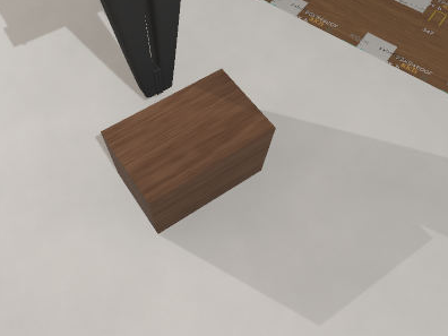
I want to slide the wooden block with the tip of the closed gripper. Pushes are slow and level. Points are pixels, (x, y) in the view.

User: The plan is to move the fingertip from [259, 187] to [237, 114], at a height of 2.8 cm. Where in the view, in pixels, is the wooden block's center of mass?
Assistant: [189, 153]

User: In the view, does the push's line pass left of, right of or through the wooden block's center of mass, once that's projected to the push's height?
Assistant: Right of it

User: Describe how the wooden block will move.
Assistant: It slides, and turns counterclockwise by about 35° (seen from above).
